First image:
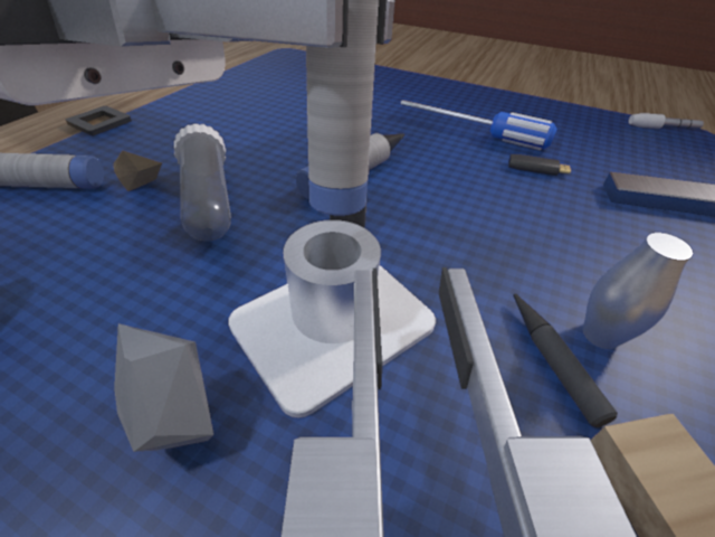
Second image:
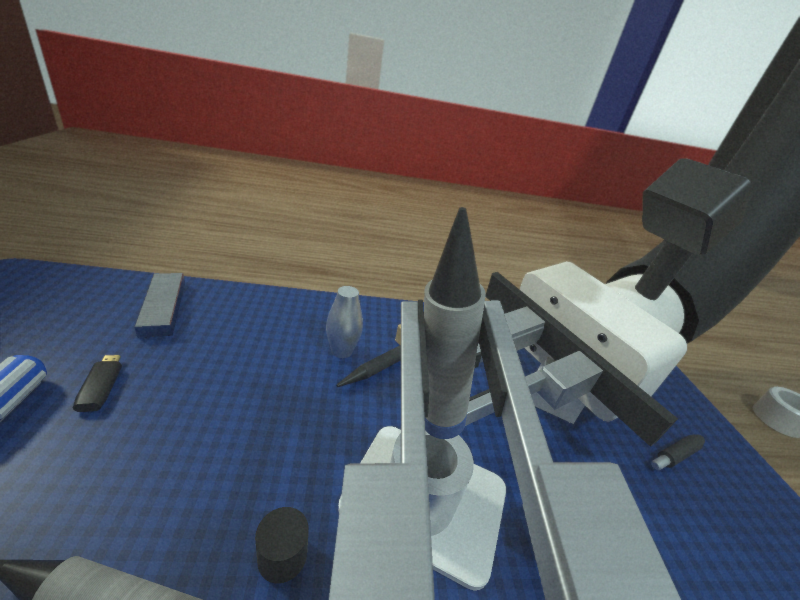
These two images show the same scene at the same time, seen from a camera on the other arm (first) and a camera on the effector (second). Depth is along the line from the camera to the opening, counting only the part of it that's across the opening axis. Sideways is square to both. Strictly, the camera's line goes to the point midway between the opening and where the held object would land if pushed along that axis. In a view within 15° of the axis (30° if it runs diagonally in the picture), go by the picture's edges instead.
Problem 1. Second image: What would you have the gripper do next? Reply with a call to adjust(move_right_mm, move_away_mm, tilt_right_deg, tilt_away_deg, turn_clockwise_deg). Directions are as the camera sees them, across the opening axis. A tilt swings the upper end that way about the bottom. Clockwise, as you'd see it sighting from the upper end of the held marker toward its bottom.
adjust(1.1, -1.9, 8, 8, 0)
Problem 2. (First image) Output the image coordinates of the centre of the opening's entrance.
(332, 250)
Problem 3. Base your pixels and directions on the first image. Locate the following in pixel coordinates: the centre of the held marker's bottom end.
(337, 204)
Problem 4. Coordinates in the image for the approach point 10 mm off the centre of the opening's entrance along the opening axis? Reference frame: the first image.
(331, 227)
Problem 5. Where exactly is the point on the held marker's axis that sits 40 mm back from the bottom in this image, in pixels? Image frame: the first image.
(340, 63)
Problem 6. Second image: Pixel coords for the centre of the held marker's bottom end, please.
(442, 420)
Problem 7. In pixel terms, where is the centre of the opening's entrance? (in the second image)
(433, 455)
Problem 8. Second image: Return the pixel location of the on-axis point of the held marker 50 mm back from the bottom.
(451, 326)
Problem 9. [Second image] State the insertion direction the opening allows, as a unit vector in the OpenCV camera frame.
[-0.16, 0.83, 0.54]
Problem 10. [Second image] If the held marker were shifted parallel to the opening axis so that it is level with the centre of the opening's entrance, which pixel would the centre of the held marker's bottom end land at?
(432, 451)
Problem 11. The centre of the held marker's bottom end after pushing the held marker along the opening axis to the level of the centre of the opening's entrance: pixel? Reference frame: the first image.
(338, 251)
